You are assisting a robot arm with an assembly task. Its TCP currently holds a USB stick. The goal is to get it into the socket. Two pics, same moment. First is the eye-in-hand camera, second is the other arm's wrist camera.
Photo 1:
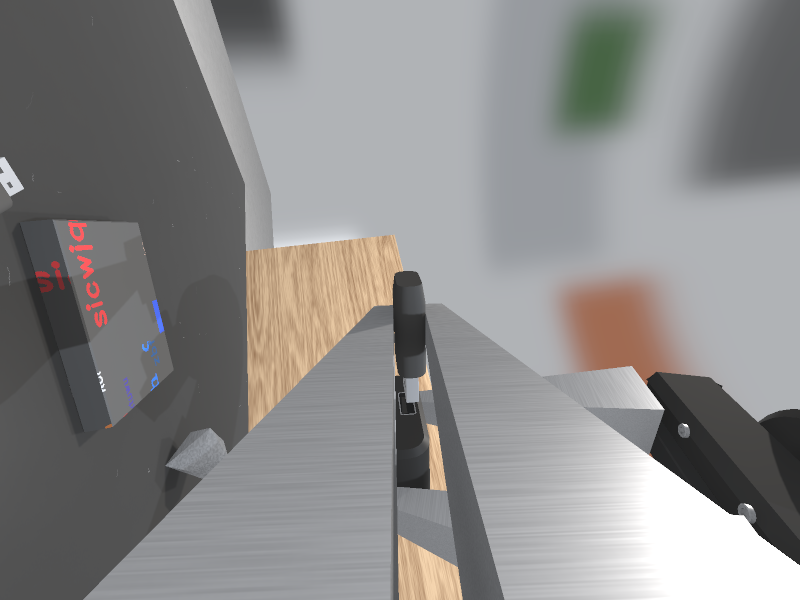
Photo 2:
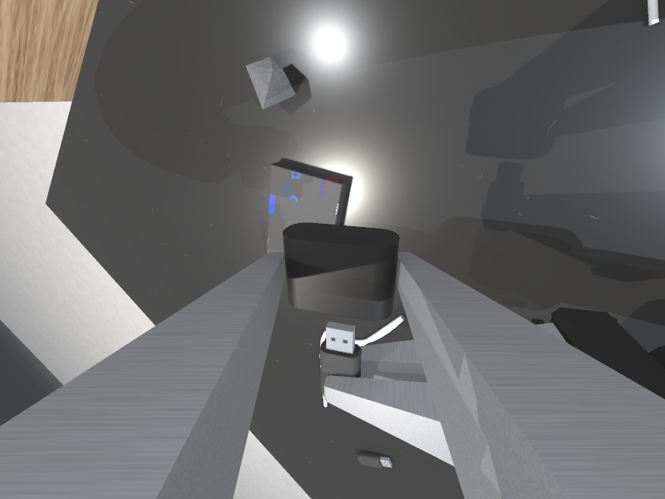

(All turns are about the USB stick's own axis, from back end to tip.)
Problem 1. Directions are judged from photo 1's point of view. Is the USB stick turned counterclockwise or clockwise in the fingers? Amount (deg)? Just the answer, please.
4° counterclockwise

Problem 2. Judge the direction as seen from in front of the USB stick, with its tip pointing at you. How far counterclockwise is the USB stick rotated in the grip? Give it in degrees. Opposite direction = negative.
-4
